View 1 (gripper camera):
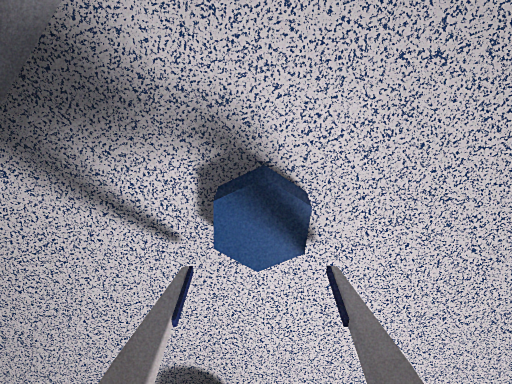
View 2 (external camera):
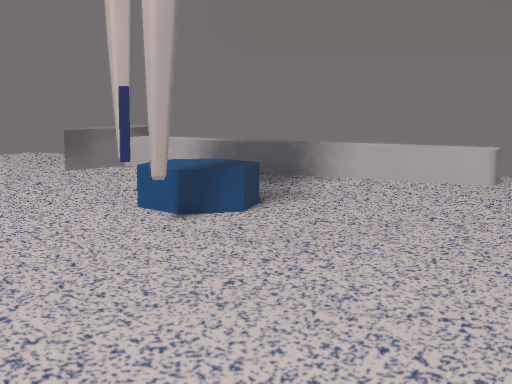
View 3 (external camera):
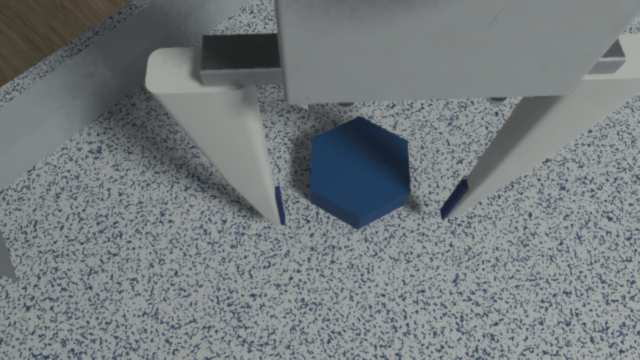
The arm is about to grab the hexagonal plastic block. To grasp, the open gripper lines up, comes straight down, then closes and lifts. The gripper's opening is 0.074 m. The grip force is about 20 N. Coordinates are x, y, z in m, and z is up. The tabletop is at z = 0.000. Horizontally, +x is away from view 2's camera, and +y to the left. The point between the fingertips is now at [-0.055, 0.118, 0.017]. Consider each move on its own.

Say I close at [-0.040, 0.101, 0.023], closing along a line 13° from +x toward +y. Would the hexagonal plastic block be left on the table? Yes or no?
Yes

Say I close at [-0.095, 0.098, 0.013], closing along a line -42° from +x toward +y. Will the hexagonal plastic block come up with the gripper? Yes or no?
No

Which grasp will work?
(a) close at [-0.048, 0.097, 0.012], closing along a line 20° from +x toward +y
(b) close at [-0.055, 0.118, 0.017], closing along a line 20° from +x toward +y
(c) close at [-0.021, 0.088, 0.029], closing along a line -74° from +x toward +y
(a)

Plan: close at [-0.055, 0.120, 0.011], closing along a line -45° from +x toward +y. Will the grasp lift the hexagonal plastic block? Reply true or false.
false

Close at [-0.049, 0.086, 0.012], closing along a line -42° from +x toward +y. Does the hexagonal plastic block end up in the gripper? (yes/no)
yes

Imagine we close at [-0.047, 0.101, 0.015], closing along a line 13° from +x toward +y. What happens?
It's held firmly, and lifts cleanly.

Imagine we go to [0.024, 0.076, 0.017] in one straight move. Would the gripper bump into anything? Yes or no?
Yes

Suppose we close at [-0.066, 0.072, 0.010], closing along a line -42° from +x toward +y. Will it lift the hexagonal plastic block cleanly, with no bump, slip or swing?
No.

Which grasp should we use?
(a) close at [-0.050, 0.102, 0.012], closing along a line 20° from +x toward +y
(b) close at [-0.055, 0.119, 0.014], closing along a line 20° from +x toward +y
(a)

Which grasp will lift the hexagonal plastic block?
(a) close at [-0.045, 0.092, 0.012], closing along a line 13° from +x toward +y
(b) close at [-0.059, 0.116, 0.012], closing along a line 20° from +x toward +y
(a)

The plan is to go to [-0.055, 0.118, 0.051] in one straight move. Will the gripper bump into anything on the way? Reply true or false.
false

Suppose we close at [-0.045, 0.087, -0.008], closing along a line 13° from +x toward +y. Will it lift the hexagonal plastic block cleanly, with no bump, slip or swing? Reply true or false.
false
